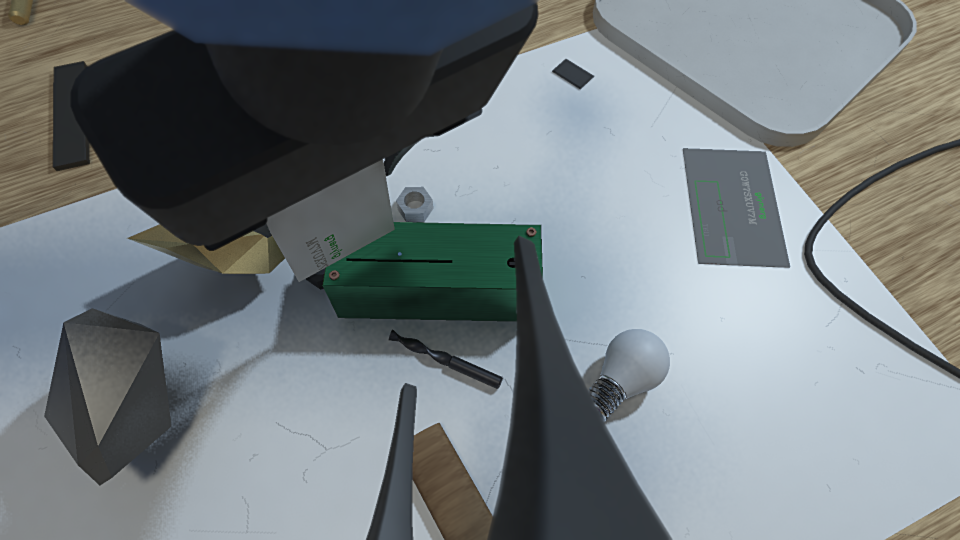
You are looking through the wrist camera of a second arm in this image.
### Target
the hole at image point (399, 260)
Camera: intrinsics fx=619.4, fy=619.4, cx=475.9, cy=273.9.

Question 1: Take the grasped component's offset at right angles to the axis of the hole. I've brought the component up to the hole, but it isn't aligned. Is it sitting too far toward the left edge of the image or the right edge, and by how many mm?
The left edge, 24 mm

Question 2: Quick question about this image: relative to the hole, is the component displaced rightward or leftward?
It's displaced leftward.

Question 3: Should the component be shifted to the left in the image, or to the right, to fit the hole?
It should be shifted to the right.

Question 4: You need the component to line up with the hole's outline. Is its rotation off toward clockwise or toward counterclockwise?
It's off toward counterclockwise.

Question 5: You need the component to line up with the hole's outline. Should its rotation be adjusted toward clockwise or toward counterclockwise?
It should be adjusted toward clockwise.

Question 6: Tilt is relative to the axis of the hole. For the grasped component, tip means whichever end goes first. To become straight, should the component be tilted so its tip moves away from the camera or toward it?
It should be tilted so its tip moves toward the camera.
